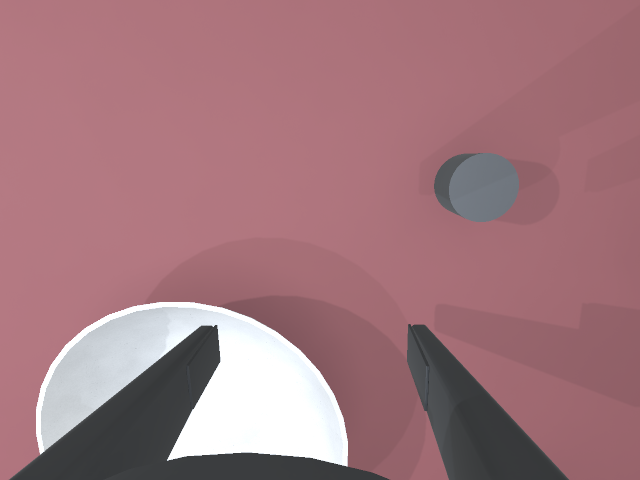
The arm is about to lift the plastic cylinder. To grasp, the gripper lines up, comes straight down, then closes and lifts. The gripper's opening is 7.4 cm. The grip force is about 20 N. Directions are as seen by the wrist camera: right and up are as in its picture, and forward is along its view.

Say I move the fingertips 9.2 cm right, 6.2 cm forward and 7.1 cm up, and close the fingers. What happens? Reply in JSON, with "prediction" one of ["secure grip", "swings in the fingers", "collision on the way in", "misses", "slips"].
{"prediction": "secure grip"}
